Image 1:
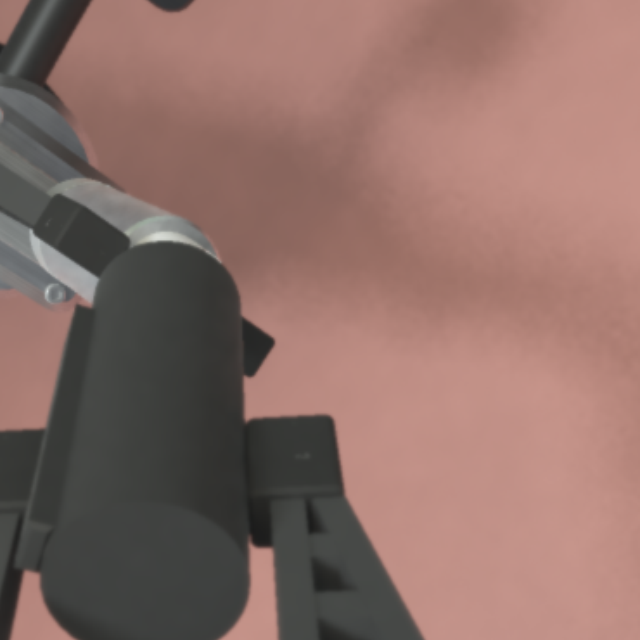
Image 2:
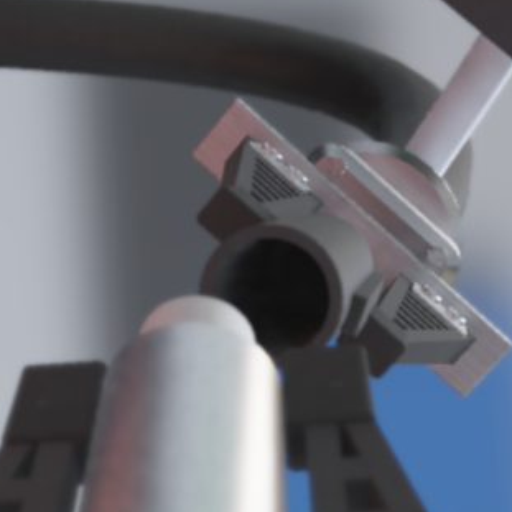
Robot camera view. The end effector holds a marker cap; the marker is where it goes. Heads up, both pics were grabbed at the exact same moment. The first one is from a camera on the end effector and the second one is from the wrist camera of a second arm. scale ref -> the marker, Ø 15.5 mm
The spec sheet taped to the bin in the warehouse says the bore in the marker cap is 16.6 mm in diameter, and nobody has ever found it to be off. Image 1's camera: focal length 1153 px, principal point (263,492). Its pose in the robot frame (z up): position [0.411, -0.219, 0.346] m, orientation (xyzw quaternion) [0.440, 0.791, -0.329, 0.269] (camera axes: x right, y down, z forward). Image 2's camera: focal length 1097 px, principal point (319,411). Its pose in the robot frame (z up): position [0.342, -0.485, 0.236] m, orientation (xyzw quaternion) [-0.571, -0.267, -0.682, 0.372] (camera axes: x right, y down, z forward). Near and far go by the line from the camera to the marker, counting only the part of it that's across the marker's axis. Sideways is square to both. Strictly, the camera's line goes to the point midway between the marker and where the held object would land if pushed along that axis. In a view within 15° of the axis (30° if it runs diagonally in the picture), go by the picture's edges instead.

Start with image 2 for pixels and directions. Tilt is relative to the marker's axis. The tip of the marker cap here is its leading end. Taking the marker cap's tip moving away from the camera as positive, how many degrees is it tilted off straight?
-23.6°
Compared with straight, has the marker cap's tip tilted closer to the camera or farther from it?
Closer to the camera.
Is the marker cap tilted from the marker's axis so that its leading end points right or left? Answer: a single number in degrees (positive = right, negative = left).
-10.9
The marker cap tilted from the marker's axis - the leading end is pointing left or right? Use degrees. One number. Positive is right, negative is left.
-10.9
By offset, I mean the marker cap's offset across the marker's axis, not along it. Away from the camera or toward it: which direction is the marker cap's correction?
Toward the camera.
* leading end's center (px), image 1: (167,308)
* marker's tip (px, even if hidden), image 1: (205,303)
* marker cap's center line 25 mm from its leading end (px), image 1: (159,404)
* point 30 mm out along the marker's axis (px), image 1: (291,353)
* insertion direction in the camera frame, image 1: [-0.40, -0.35, 0.85]
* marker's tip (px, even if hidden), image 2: (199,316)
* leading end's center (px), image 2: (270,298)
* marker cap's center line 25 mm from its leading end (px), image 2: (295,282)
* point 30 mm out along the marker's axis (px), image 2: (206,213)
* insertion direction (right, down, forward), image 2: [0.05, 0.58, -0.81]
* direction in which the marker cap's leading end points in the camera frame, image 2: [-0.12, 0.20, -0.97]
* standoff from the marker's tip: 10.2 mm
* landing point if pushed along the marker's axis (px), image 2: (271,337)
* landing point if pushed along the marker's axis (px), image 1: (144,293)
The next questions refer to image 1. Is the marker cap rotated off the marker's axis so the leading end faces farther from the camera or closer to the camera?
farther
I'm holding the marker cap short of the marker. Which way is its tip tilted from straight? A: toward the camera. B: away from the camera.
B
